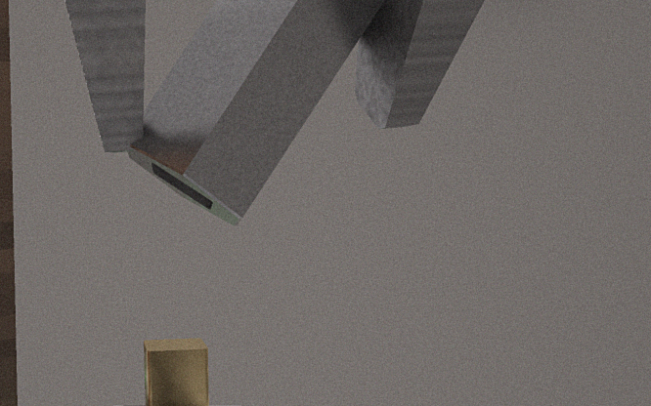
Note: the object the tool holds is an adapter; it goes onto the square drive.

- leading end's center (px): [181, 186]
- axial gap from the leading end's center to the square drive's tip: 24.8 mm
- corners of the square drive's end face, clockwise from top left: [143, 340], [201, 337], [208, 348], [146, 351]
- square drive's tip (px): [175, 344]
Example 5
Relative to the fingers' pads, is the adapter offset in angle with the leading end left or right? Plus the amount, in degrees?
left, 40°
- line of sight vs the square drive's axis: 79°
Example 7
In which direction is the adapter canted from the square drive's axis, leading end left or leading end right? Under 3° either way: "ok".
left
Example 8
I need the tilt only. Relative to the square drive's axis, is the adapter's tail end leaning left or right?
right
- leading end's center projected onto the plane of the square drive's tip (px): [185, 361]
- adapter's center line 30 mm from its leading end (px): [298, 8]
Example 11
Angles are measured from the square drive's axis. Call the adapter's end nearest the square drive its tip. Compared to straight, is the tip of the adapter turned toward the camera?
Yes
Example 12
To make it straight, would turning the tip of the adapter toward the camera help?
No
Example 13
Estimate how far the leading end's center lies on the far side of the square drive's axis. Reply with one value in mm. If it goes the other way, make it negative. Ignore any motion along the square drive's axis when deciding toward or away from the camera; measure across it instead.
-12.9
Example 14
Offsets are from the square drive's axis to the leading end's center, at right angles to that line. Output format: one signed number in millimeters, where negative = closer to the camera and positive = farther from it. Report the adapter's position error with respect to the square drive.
-12.9
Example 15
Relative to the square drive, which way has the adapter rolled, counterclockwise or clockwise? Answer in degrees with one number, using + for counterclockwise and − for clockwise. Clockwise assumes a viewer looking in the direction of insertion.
-8
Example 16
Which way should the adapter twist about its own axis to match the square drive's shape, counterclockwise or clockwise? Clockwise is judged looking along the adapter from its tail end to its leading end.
counterclockwise
